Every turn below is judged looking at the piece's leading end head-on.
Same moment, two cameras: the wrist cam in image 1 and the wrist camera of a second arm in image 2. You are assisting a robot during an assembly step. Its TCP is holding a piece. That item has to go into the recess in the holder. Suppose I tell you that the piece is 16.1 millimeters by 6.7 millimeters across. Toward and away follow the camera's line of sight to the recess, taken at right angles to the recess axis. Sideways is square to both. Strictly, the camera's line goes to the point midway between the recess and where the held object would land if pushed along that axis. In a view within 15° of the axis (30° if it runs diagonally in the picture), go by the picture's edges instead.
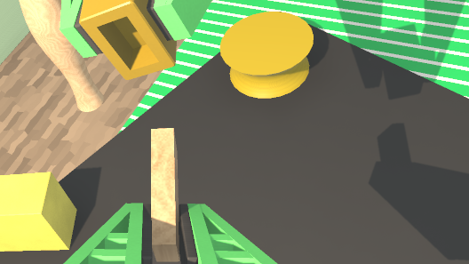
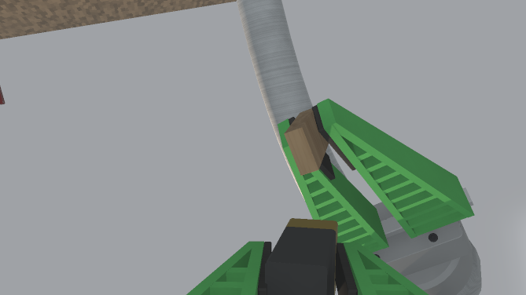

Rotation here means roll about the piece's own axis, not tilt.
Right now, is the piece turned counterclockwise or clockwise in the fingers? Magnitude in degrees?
clockwise, 7 deg
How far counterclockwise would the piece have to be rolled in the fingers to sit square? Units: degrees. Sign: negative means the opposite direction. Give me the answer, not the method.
7
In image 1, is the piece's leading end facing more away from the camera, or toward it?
away
